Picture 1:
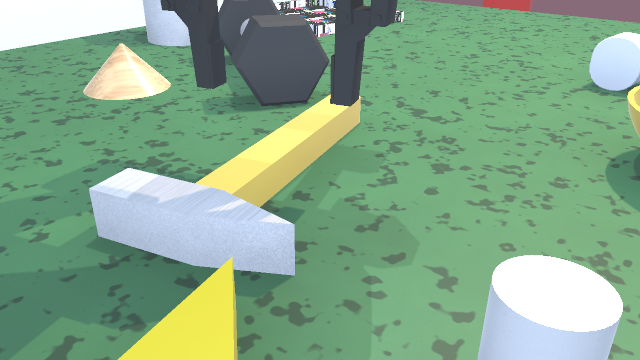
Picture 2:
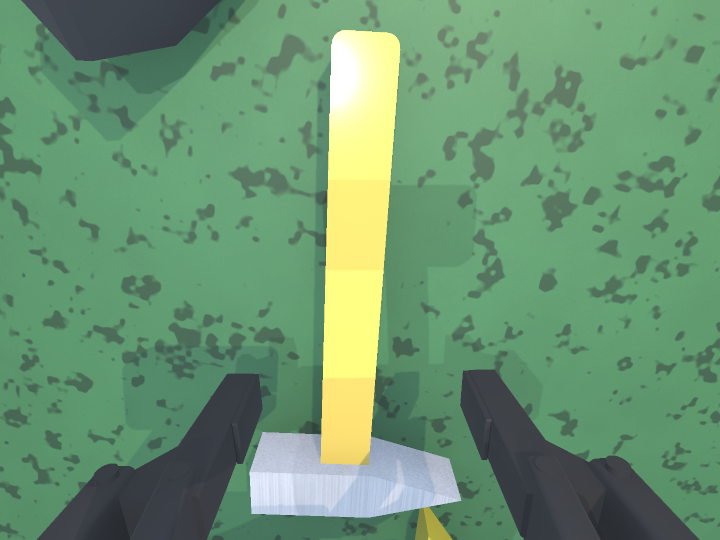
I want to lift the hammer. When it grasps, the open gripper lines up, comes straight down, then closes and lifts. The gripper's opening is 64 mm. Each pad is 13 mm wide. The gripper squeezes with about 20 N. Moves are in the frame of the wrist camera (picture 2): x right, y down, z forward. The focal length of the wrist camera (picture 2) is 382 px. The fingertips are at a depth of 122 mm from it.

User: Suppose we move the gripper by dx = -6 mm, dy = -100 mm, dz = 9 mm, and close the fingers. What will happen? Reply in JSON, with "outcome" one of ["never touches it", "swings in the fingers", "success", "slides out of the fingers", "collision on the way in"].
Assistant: {"outcome": "swings in the fingers"}

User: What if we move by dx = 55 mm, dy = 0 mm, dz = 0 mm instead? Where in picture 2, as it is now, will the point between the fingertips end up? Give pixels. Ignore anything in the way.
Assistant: [533, 389]

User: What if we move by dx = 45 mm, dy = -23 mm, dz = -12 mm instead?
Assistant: [516, 322]

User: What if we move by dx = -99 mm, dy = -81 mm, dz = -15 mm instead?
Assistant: [5, 116]

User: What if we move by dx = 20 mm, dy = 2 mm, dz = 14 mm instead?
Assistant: [418, 383]
